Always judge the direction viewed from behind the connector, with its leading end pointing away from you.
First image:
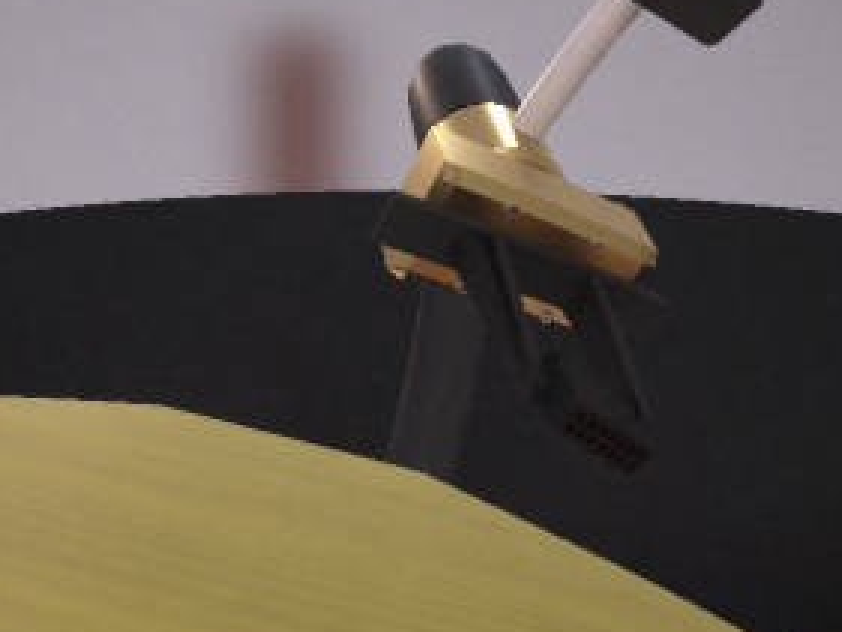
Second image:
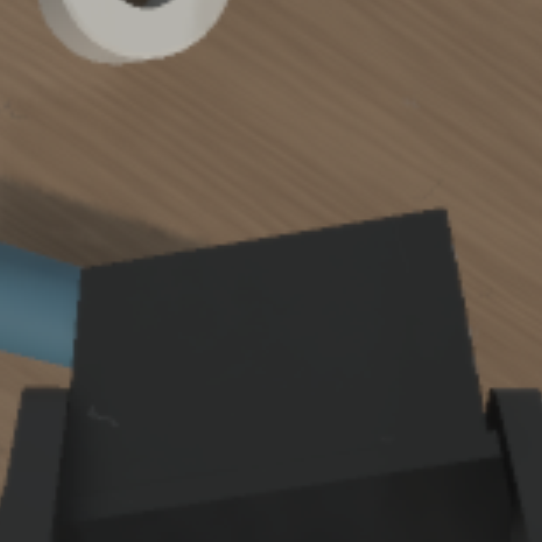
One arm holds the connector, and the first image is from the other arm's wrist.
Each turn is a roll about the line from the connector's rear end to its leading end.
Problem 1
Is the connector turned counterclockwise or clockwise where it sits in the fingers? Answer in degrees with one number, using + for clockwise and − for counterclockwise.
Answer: -13
